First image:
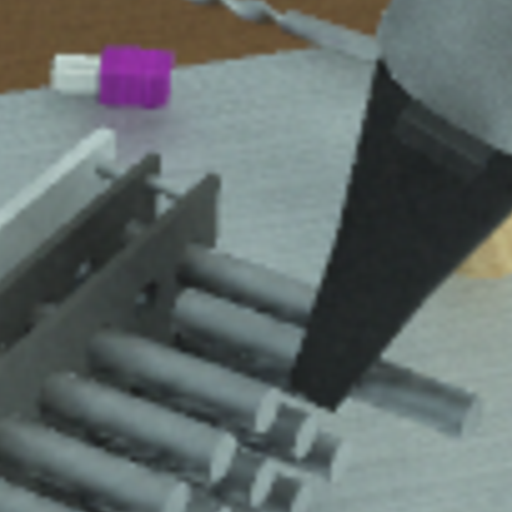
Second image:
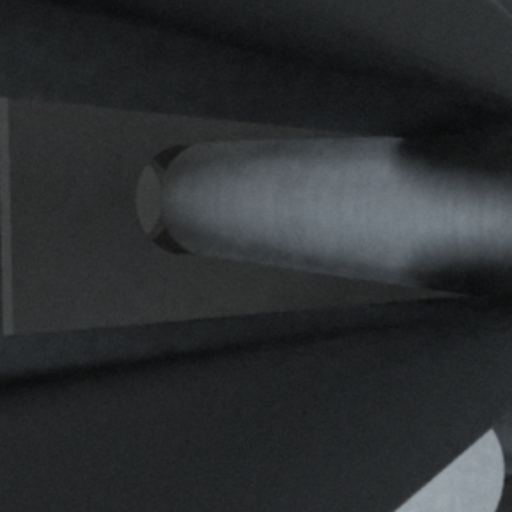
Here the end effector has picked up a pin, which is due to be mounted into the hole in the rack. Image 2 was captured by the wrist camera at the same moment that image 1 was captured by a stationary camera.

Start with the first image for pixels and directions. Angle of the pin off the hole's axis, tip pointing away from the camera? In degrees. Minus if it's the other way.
1
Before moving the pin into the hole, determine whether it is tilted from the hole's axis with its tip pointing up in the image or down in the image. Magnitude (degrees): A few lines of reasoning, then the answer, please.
Tip at [183, 309]
50 mm back along its center line: [365, 378]
If it were straight, that would be at [367, 376]
The difference has a component of 2.4 px down in the image
At about 4.2 px/mm, that's 2.4 / 4.2 = 0.6 mm
Its back end leans asin(0.6 / 50) = 1° that way, so its tip points up in the image
Answer: Up, 1 degree
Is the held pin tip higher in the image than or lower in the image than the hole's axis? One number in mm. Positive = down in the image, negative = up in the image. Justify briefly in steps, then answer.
Tip at [183, 309], hole at [145, 304]
Gap along the axis ≈ 10.7 mm
Pushed straight in, it lands at [146, 295]
Its miss has a component of 8.4 px up in the image
Scale that way ≈ 4.02 px/mm
Offset = 8.4 / 4.02 = 2.1 mm
Answer: -2.1
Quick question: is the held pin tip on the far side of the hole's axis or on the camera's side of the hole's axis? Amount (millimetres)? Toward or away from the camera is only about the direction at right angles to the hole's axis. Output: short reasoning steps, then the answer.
The first image: tip at [183, 309], hole at [145, 304]
The second image: tip at [212, 199], hole at [189, 200]
Let g be the gap along the axis, d the offset away from the first image's camera, and s the offset downward in the first image
s ≈ -2.1 mm
In the first image it looks 9.2 mm out along the axis: 0.92 g + 0.4 d = 9.2
In the second image it looks -0.2 mm across the axis (down is positive): -0.8 d + 0.6 s = -0.2
Solving: g = 10.6 mm, d = -1.3 mm
Answer: Camera's side, 1.3 mm
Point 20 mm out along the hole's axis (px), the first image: [216, 330]
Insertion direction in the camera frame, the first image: [-0.84, -0.27, 0.47]
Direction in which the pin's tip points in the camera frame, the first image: [-0.83, -0.28, 0.48]
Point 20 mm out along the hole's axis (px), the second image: [281, 202]
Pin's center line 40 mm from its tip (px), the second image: [464, 214]
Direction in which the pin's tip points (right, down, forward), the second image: [-0.61, -0.08, 0.79]
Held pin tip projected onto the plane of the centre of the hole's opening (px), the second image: [167, 198]
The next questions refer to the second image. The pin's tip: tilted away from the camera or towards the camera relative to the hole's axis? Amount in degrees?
0 degrees
